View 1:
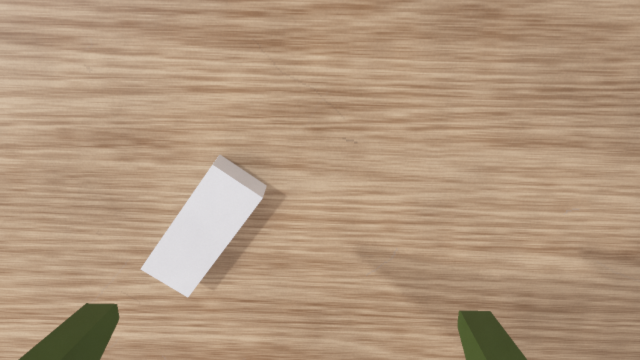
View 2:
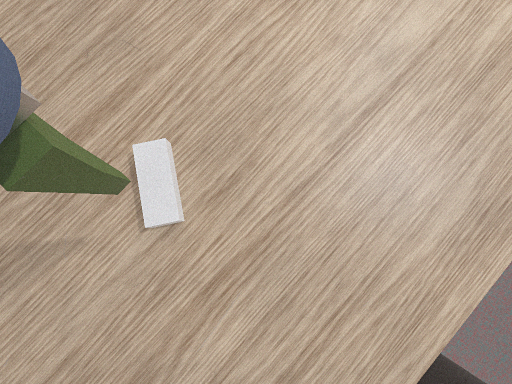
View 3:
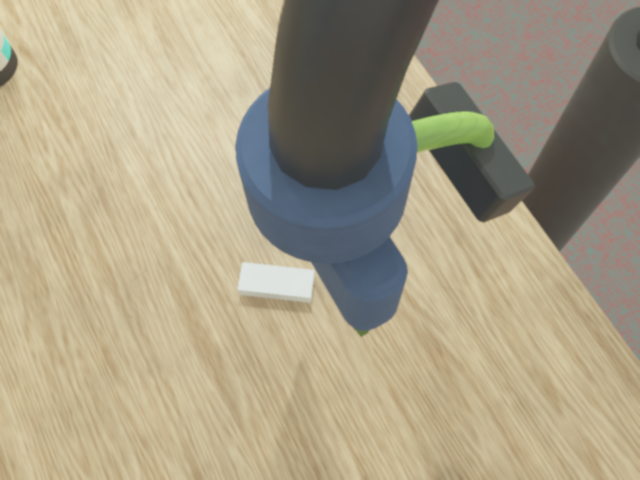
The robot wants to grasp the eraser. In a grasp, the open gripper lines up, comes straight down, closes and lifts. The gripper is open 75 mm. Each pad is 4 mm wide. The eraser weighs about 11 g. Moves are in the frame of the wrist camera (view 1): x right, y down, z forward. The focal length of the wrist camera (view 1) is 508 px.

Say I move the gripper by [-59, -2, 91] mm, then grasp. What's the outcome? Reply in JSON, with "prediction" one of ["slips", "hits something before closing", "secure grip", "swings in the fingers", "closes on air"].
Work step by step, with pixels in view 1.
Open fingertips: [61, 247] and [247, 250]
Their height above the table: 6 mm
Way in: clear.
The fingers overlap it by 6 mm from their tips.
Width at the pads: 31 mm
Once gripped, the pads press on it about 10° from head-on.
Weight: about 11 g
Center of mass: [203, 227], 12 mm horizontally from the middle of where it's gripped
The pads can hold that.
Answer: {"prediction": "secure grip"}

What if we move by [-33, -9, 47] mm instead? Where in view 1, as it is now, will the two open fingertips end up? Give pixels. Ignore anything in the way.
[73, 245] and [312, 248]

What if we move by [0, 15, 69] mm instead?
[195, 303] and [404, 307]
